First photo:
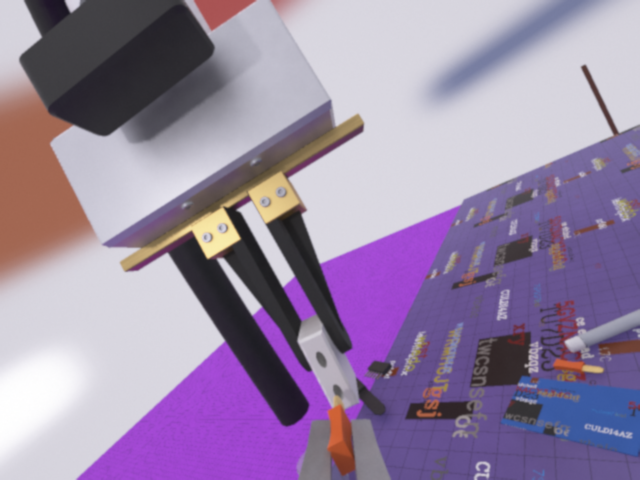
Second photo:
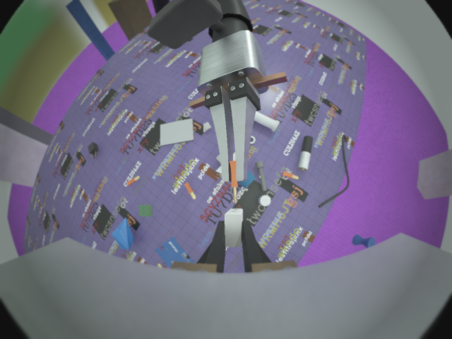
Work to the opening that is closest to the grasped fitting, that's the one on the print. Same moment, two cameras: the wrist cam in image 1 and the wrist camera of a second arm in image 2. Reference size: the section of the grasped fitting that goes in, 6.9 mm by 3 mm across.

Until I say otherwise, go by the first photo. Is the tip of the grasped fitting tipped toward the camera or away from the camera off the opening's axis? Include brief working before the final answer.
Tip at (338, 400)
30 mm back along its center line: (342, 449)
If it were straight, that would be at (341, 459)
The difference has a component of 9.3 px toward the camera
At about 3.08 px/mm, that's 9.3 / 3.08 = 3.0 mm
Its back end leans asin(3.0 / 30) = 6° that way, so its tip points away from the camera
Answer: Away
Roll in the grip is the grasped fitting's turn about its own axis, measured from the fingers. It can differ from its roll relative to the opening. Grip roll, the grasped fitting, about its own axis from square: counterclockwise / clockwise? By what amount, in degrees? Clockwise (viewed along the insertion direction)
Counterclockwise, 26 degrees
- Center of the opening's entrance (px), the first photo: (338, 392)
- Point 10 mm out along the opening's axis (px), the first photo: (339, 407)
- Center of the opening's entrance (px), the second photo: (235, 209)
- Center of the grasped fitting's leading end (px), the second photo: (235, 203)
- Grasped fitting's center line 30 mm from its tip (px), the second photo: (233, 166)
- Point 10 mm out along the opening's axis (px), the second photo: (235, 197)
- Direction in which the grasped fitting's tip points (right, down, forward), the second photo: [0.06, 0.99, -0.09]
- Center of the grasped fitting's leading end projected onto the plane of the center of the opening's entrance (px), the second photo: (235, 209)
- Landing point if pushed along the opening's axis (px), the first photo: (338, 392)
